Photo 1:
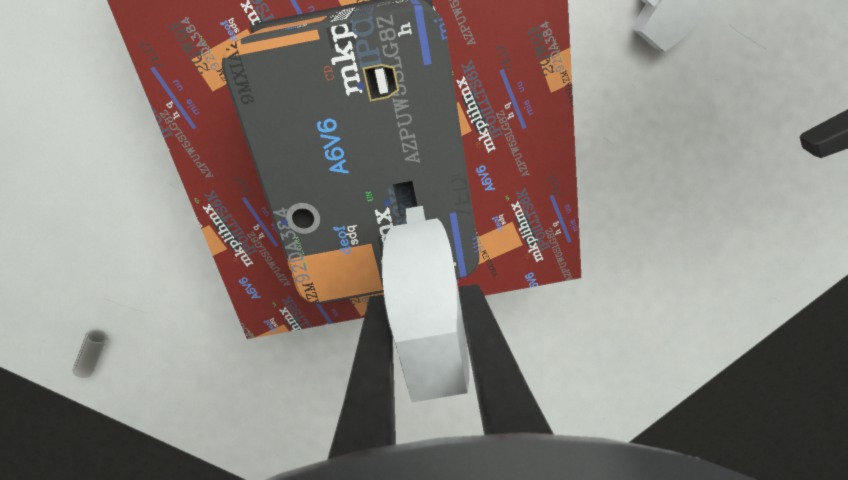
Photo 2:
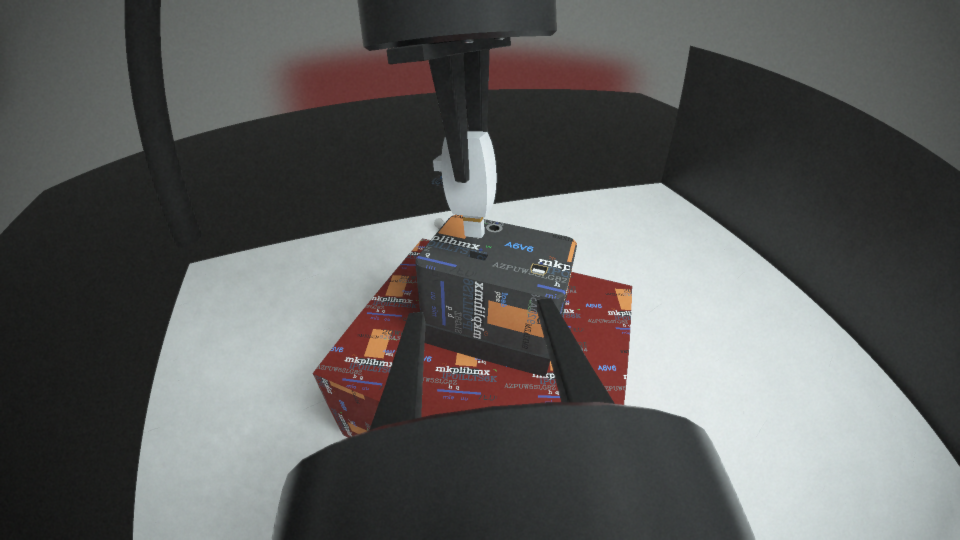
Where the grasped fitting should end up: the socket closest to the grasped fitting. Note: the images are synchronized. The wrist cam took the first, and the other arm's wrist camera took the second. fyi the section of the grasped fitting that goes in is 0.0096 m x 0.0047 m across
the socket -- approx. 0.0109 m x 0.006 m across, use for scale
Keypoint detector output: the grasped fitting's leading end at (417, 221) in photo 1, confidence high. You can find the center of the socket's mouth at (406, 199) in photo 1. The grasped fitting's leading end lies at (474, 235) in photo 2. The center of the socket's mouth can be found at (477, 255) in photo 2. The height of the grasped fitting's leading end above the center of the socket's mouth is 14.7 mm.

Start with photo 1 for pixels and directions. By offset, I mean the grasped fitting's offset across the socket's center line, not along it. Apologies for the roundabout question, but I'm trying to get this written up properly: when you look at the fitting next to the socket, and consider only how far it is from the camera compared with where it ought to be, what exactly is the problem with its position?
It's too far from the camera
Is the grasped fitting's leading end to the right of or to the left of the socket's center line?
right
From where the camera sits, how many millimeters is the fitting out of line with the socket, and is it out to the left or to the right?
2.6 mm, to the right
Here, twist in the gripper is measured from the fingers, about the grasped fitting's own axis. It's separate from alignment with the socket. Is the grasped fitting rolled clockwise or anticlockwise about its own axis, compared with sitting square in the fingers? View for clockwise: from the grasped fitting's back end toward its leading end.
anticlockwise
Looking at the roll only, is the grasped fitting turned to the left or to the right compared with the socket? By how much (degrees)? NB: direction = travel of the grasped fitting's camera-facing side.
0°
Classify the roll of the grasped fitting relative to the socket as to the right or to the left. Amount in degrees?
0°
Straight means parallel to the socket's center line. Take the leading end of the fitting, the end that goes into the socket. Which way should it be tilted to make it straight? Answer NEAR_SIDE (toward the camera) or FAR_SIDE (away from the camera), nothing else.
FAR_SIDE
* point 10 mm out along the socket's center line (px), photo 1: (407, 212)
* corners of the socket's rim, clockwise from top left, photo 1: (392, 184), (412, 180), (419, 213), (399, 217)
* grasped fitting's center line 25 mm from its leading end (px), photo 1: (422, 275)
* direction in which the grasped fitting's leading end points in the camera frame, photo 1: [-0.07, -0.55, 0.83]
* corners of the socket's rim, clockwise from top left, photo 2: (470, 250), (488, 254), (485, 260), (466, 256)
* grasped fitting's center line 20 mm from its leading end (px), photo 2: (471, 201)
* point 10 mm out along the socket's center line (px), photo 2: (477, 240)
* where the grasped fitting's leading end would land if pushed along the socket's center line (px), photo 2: (474, 257)
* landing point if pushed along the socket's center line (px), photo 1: (414, 200)
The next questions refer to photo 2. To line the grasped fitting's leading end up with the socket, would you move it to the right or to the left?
right
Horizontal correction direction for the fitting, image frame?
right
